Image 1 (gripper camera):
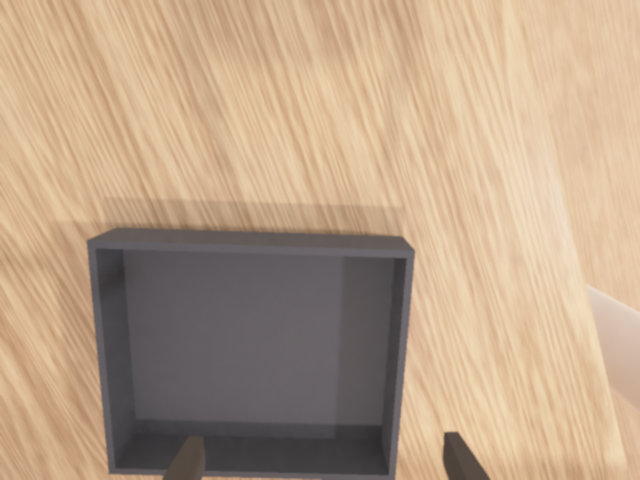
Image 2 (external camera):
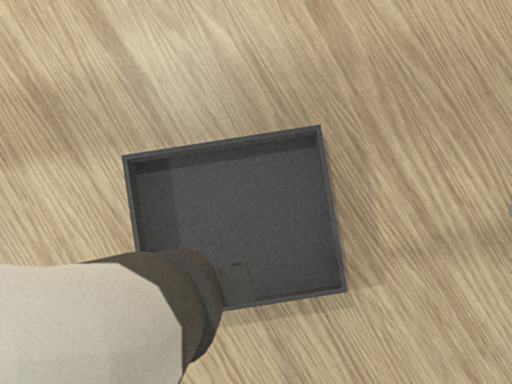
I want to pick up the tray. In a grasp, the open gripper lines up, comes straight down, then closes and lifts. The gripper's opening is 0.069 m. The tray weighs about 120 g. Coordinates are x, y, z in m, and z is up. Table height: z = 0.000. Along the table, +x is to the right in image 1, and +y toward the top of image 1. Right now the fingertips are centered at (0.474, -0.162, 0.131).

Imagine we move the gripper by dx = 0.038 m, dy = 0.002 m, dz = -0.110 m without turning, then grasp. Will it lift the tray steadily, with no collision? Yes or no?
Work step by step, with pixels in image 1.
Open fingertips: (328, 301) and (455, 299)
Their height above the table: 0.021 m
Way in: clear.
The fingers overlap it by 0.011 m from their tips.
Width at the pads: 0.004 m
Once gripped, the pads press on it head-on.
Weight: about 120 g
Center of mass: (257, 349), 0.088 m horizontally from the middle of where it's gripped
The pads can hold that.
Answer: Yes

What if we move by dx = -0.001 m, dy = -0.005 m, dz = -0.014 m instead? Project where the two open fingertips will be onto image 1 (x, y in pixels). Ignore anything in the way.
(213, 432) and (426, 428)

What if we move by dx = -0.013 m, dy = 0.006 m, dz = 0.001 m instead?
(156, 435) and (401, 430)
